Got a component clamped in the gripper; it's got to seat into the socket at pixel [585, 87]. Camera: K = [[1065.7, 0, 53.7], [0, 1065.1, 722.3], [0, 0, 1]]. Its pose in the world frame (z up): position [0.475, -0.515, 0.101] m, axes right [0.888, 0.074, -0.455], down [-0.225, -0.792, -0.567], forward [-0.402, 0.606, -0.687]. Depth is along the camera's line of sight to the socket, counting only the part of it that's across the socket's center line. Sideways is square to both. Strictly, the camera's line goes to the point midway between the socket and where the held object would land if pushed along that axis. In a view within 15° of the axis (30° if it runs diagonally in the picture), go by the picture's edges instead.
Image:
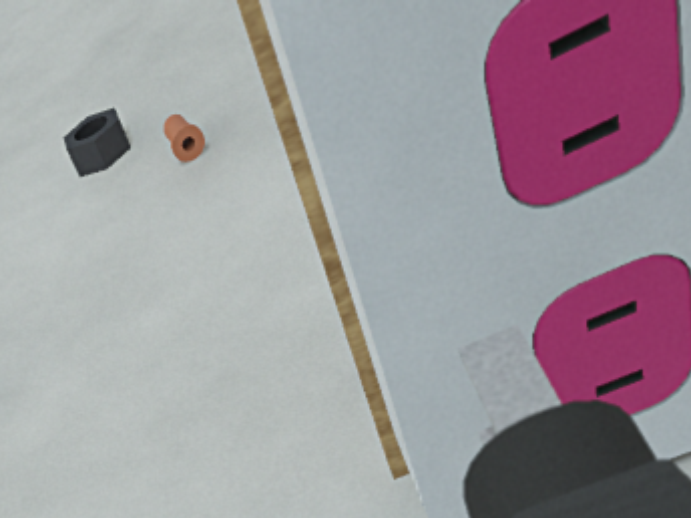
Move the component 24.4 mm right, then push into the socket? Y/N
No. Swing the component's tail end 2.5 degrees to the near side, pivoting on its tip. Then make that move, and guide it straight in.
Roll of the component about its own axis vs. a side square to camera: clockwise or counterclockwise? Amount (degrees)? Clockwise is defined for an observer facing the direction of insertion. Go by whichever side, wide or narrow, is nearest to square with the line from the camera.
9.6 degrees clockwise
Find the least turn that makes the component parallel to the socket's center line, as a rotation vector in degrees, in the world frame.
[-3, 0, 0]
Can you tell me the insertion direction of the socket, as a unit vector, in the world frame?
[-0.11, 0.99, 0.00]
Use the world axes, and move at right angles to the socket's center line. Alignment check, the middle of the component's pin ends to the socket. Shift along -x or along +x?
+x
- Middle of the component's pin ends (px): (497, 383)
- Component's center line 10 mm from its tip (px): (524, 437)
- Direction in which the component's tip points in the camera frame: [-0.04, -0.79, 0.61]
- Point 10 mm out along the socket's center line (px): (614, 119)
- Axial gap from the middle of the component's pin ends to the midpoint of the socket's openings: 38.5 mm
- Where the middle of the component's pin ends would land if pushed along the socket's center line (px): (414, 228)
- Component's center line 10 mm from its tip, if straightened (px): (524, 434)
